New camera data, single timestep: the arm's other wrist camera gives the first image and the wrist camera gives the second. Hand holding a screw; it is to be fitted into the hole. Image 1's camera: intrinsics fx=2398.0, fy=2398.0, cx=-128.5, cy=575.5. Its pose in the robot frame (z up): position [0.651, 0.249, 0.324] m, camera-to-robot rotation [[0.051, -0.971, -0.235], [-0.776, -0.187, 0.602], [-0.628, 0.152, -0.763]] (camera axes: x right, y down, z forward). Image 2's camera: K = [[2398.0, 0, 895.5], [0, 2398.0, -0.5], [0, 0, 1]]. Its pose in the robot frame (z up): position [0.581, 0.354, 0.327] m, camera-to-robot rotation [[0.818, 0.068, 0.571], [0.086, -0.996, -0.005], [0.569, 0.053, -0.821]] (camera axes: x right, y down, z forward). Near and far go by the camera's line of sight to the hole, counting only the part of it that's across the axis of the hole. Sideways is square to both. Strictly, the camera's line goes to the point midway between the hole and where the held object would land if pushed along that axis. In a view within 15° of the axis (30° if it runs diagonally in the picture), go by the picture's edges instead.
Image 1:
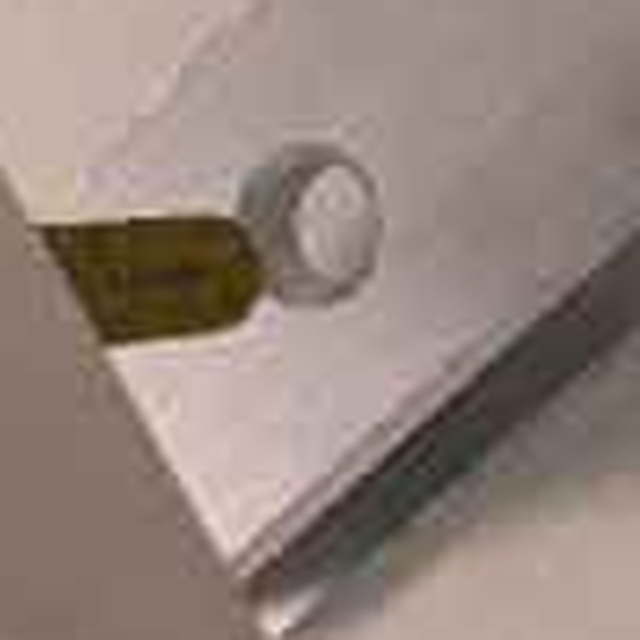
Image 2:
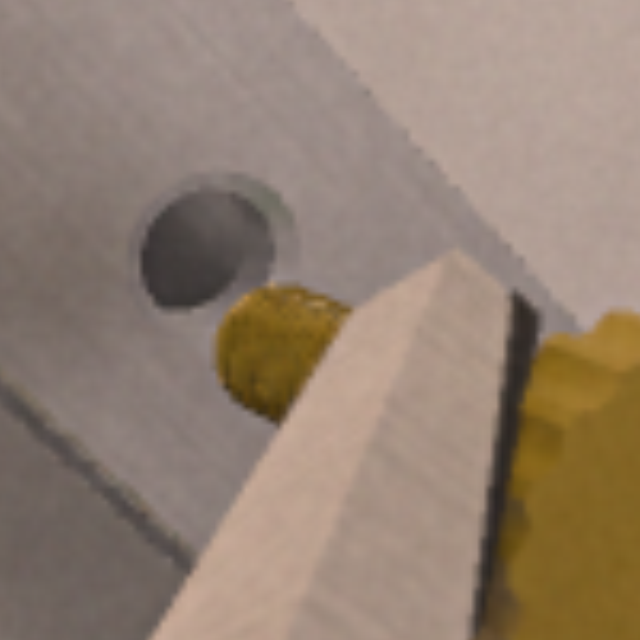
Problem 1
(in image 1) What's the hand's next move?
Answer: Shift the screw 2.5 mm toward the top of the picture and 2.5 mm further from the camera. Then push it straight in.
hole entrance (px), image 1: (306, 227)
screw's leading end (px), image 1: (213, 273)
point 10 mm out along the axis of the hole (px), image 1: (234, 233)
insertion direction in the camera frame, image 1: [0.63, -0.15, 0.76]
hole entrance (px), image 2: (215, 259)
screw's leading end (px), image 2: (273, 346)
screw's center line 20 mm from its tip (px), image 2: (406, 411)
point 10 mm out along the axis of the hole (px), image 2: (268, 281)
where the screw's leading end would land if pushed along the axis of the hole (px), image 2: (181, 302)
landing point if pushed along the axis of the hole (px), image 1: (340, 259)

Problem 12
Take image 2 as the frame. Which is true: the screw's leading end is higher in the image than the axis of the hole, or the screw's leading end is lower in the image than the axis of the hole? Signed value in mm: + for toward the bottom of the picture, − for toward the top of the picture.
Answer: 3.5

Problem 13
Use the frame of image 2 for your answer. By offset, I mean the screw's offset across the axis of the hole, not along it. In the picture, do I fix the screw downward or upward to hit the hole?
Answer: Fix it upward in the picture.

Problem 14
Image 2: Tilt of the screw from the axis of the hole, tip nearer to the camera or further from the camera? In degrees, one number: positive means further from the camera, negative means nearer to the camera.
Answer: 0.0
